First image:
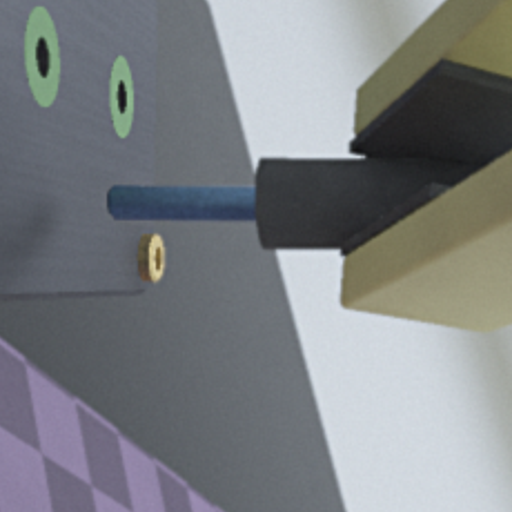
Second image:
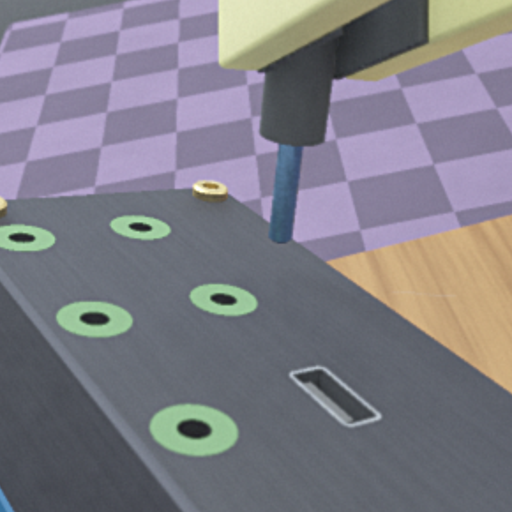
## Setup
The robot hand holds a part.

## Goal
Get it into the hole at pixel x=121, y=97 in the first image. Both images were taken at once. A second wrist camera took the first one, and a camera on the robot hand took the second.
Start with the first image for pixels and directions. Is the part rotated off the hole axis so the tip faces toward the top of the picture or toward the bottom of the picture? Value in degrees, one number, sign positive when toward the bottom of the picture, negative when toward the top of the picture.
3.5
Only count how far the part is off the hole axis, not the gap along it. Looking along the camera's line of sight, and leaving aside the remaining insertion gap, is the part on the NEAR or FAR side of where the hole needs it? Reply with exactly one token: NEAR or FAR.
NEAR
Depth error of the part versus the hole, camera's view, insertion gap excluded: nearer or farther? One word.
nearer
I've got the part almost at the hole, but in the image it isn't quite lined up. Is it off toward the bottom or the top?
bottom
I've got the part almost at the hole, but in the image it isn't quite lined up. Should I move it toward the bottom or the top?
top
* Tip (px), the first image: (110, 202)
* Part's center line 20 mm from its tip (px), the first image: (280, 204)
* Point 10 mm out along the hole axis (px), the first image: (196, 102)
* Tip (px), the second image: (280, 240)
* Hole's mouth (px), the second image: (140, 227)
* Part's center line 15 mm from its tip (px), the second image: (290, 153)
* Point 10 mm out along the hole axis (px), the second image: (146, 172)
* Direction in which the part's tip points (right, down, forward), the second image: [-0.12, 0.90, 0.43]
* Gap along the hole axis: 5.2 mm
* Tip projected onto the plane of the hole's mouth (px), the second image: (275, 268)
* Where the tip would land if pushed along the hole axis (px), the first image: (66, 199)
